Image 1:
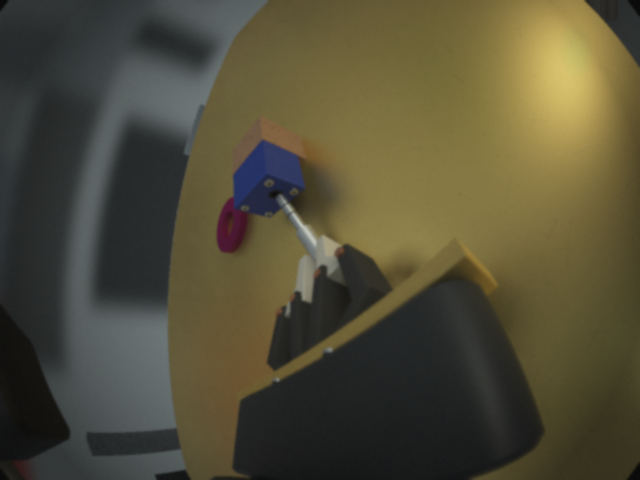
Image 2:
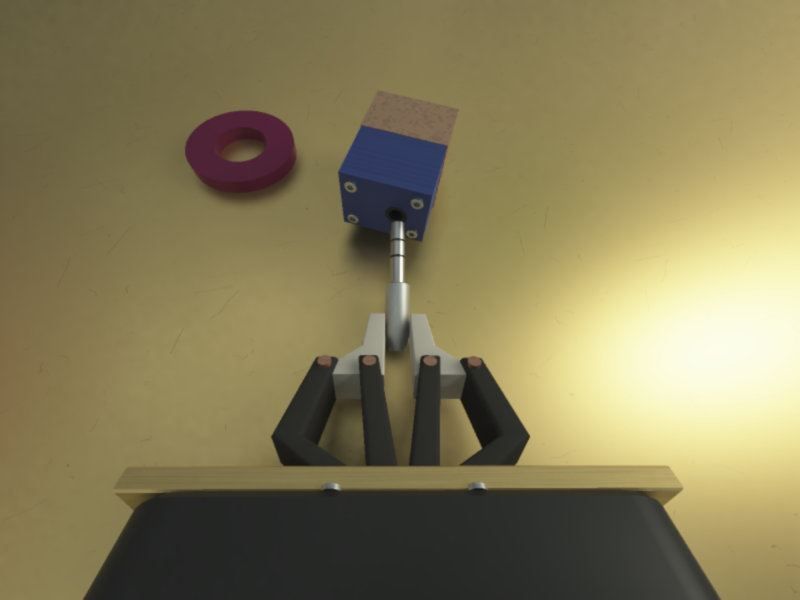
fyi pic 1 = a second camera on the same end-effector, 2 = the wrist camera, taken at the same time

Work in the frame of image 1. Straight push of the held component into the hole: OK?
Not yet. Tilt the held component's back end 21 degrees to the left and 2 degrees away from the viewer, pivoting on its leading end. Move the held component 2.2 mm to the left. Then guide it straight in.
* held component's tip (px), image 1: (279, 196)
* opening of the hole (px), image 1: (275, 194)
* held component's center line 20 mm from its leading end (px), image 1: (294, 218)
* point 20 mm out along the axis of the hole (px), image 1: (279, 220)
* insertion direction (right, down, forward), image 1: [-0.21, -0.89, 0.40]
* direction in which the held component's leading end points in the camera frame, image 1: [-0.55, -0.75, 0.36]
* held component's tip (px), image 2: (397, 222)
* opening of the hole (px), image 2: (396, 215)
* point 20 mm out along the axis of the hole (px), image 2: (383, 249)
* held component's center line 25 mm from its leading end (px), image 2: (397, 274)
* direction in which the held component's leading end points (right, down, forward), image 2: [0.01, -0.98, 0.20]
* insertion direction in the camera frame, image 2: [0.26, -0.86, 0.43]
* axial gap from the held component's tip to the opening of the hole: 2.5 mm
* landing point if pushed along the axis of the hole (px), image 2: (399, 218)
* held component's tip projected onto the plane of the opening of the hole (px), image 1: (278, 193)

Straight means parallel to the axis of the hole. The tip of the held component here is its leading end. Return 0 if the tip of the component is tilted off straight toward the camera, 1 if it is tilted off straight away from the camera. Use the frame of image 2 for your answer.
0

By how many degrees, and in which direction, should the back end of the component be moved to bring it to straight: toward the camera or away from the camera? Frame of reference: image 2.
12°, toward the camera
